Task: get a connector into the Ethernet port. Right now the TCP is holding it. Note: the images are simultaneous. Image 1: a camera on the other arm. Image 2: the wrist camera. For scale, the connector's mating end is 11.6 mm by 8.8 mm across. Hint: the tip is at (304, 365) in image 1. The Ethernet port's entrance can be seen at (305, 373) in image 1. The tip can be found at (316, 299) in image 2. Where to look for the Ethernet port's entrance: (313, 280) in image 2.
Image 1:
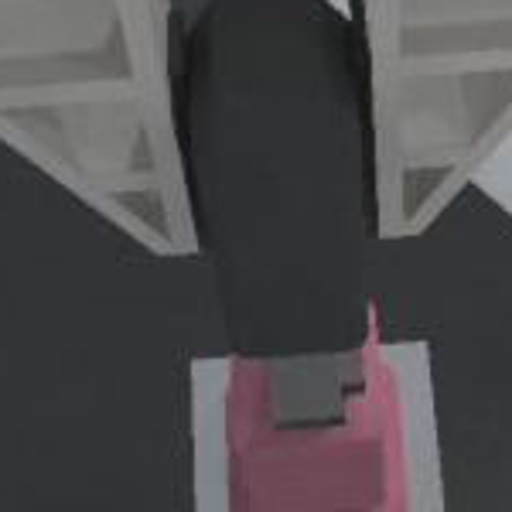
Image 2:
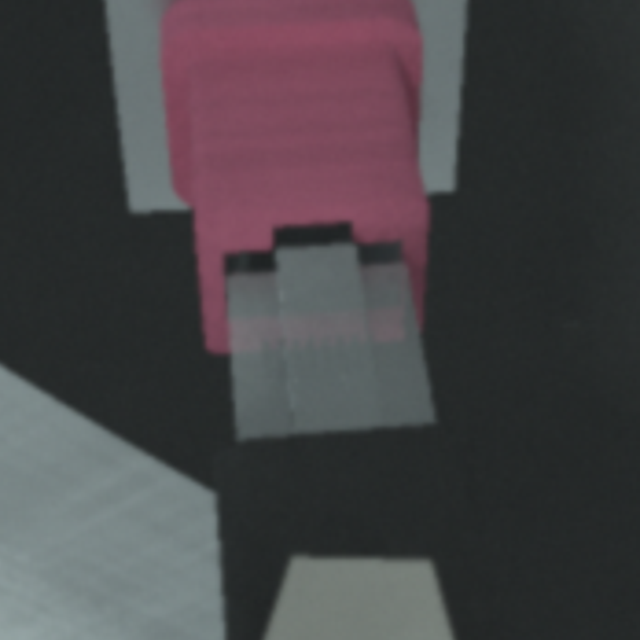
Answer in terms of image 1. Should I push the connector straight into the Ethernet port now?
Yes. It's lined up and straight, so slide it straight in.
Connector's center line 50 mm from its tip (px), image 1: (266, 39)
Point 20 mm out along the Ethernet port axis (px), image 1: (291, 267)
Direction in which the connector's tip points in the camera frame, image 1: [0.02, 0.51, 0.86]
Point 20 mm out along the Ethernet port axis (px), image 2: (345, 532)
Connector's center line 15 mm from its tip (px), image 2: (340, 486)
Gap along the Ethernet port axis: 1.8 mm
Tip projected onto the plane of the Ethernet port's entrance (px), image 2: (313, 280)
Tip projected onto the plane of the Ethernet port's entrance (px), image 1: (305, 373)
